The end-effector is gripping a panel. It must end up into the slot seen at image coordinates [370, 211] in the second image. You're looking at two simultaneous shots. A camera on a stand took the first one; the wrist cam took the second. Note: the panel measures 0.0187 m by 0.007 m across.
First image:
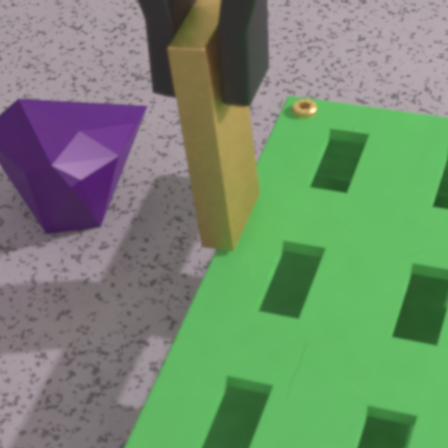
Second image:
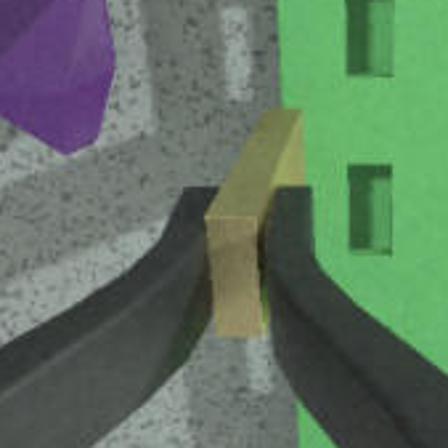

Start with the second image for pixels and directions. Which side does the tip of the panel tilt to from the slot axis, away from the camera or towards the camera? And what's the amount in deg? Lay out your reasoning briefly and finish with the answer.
Tip at (286, 153)
30 mm back along its center line: (258, 221)
If it were straight, that would be at (273, 222)
The difference has a component of 0.7 px towards the camera
At about 5.65 px/mm, that's 0.7 / 5.65 = 0.1 mm
Its back end leans asin(0.1 / 30) = 0° that way
Final answer: 0°
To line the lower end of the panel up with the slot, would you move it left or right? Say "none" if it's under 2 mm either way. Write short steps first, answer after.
Tip at (286, 153), slot at (370, 211)
Gap along the axis ≈ 0.5 mm
Pushed straight in, it lands at (286, 152)
Its miss has a component of 86.2 px left
Scale that way ≈ 4.98 px/mm
Offset = 86.2 / 4.98 = 17.3 mm
Final answer: right
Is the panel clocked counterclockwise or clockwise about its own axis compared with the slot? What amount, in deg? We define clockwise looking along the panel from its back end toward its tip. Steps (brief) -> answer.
Across its tip, its midline runs from (269, 153) to (304, 153)
Matched to the slot, that would run from (269, 153) to (304, 153)
So it's rolled about 0°
Final answer: 0°
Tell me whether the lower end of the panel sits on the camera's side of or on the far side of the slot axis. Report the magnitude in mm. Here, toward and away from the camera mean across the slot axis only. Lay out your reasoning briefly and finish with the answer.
The second image: tip at (286, 153), slot at (370, 211)
The first image: tip at (231, 220), slot at (290, 278)
Let g be the gap along the axis, d the offset away from the second image's camera, and s the offset to the right in the second image
s ≈ -17.3 mm
In the second image it looks -12.5 mm out along the axis: 0.44 g + 0.89 d + 0.12 s = -12.5
In the first image it looks 12.3 mm out along the axis: 0.72 g - 0.66 d - 0.24 s = 12.3
Solving: g = 0.4 mm, d = -11.9 mm
Final answer: camera's side, 11.9 mm
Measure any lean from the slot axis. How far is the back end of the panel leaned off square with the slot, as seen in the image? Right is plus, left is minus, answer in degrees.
-4°
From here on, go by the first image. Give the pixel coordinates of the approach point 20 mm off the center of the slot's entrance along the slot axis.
(289, 202)
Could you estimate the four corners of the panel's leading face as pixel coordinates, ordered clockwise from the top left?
(229, 191), (259, 194), (233, 251), (201, 248)
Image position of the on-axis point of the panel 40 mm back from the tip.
(207, 58)
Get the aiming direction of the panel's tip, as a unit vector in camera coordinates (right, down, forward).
[0.16, 0.71, 0.68]
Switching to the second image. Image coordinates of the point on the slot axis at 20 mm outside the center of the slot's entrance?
(374, 260)
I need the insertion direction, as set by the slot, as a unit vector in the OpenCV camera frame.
[-0.01, -0.38, 0.93]
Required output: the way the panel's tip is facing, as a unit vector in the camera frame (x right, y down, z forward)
[0.07, -0.37, 0.93]
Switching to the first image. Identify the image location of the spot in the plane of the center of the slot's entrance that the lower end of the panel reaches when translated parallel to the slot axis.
(231, 222)
